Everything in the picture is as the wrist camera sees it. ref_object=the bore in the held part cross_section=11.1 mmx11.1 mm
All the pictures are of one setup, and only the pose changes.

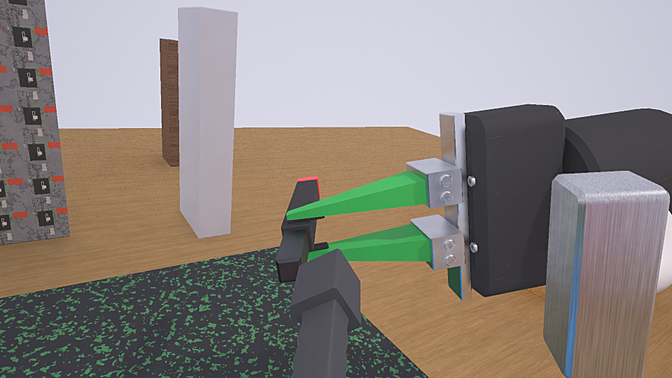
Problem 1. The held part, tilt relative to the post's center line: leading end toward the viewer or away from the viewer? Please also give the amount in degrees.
toward, 8.9 deg

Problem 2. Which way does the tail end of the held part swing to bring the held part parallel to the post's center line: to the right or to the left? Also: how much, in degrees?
right, 2.1 deg

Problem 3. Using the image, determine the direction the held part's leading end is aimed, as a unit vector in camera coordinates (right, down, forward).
[0.05, -0.40, 0.92]

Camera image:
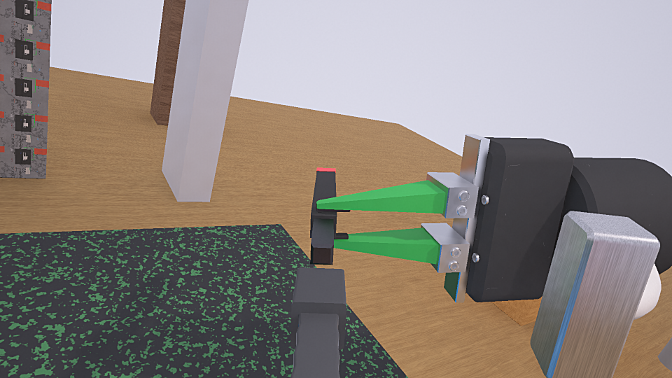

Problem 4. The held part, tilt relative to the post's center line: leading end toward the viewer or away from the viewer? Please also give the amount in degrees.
0.0 deg

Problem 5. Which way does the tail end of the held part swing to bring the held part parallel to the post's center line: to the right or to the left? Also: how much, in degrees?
0.0 deg

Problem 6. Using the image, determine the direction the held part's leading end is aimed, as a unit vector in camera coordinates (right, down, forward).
[-0.01, -0.29, 0.96]

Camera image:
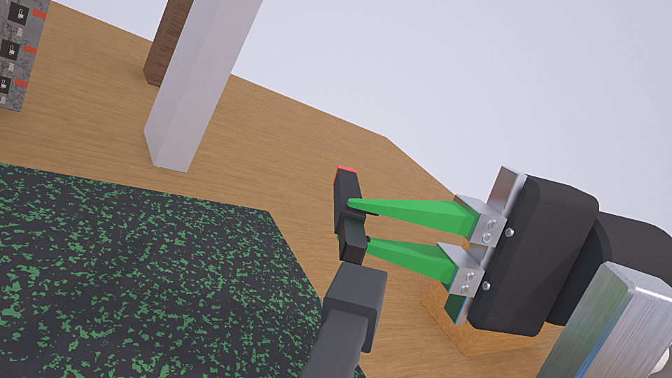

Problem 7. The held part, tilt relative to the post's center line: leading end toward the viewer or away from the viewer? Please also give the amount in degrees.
toward, 0.2 deg

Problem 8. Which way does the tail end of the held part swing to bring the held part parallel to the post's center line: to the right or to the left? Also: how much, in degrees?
right, 15.7 deg

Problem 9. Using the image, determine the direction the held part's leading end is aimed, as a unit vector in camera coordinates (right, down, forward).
[0.26, -0.32, 0.91]

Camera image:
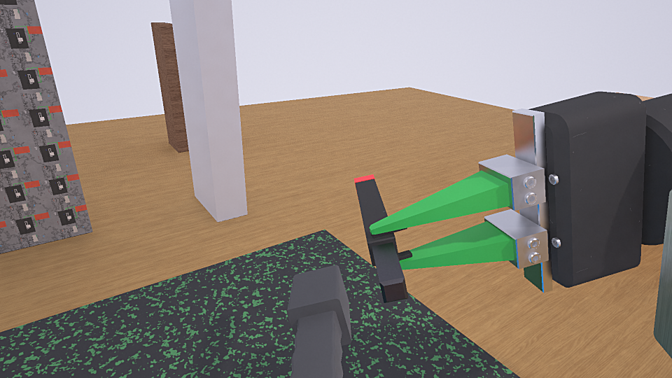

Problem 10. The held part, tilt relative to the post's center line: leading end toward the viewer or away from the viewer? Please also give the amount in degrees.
away, 2.9 deg

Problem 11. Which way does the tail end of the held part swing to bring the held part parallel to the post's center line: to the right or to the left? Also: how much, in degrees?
right, 0.4 deg

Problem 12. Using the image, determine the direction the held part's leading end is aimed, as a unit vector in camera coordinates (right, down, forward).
[-0.01, -0.28, 0.96]

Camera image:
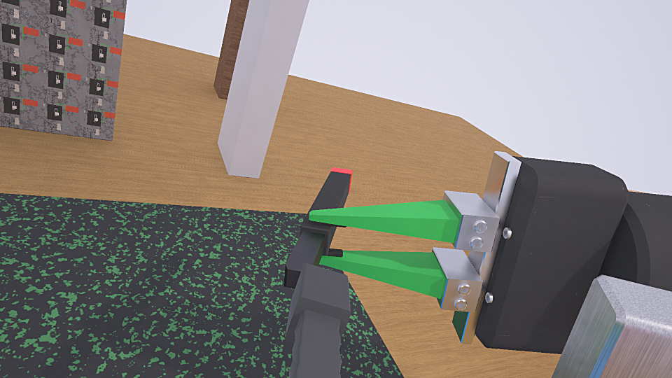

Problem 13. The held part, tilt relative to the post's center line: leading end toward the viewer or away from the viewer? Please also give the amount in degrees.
away, 4.8 deg

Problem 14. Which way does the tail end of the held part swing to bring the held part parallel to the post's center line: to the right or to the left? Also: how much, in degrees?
left, 7.7 deg

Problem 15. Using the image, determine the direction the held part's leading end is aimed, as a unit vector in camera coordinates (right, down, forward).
[-0.01, -0.29, 0.96]

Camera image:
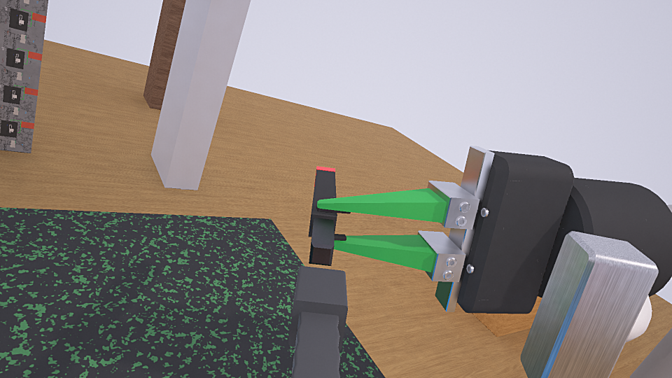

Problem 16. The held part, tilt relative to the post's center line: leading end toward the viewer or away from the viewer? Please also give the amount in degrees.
away, 0.2 deg

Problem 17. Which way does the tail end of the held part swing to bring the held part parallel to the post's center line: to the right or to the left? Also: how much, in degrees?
right, 0.3 deg

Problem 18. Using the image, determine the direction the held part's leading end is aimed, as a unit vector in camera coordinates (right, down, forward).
[-0.01, -0.29, 0.96]
